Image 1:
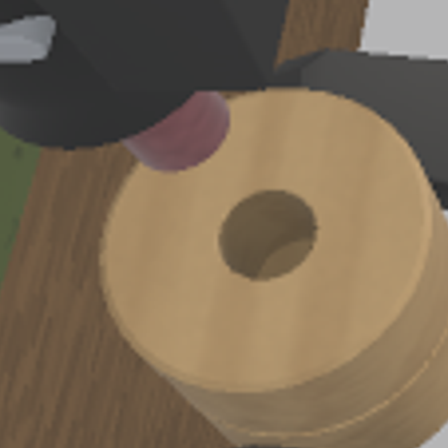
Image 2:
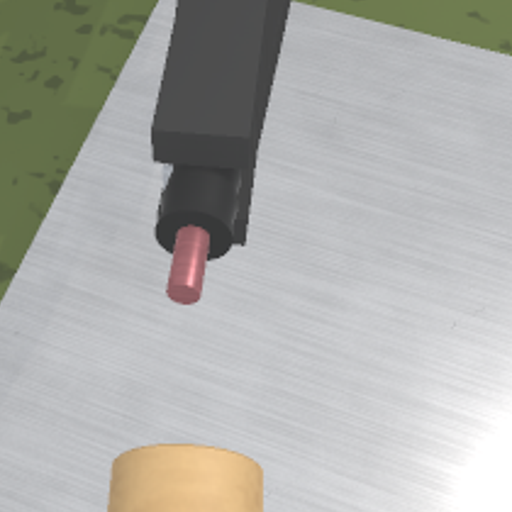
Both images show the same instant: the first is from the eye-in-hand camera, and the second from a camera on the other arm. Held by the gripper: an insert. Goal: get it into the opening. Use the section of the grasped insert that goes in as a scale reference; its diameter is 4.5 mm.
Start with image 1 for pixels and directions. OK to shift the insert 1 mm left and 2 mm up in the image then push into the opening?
No. Swing the insert's rear end 7° right and 5° down in the image, pivoting on its tip. Then make that move, and push it straight in.
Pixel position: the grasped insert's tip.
(182, 129)
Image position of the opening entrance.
(267, 233)
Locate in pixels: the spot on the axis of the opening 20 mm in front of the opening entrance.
(176, 109)
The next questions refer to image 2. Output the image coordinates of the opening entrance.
(187, 467)
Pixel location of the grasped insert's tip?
(183, 294)
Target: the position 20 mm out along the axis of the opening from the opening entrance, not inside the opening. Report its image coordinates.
(195, 311)
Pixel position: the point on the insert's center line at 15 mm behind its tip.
(198, 206)
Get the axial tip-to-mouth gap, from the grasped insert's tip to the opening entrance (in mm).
22 mm
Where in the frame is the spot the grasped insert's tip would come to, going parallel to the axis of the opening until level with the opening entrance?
(173, 464)
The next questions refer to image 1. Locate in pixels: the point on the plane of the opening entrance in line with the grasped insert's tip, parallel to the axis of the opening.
(280, 262)
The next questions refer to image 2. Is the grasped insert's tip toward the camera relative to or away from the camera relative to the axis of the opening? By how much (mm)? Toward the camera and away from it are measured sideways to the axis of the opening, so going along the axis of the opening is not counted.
toward, 1 mm
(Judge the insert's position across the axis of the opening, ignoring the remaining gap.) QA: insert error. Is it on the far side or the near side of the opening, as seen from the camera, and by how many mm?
Near side, 1 mm
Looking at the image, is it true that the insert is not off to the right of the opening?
Yes
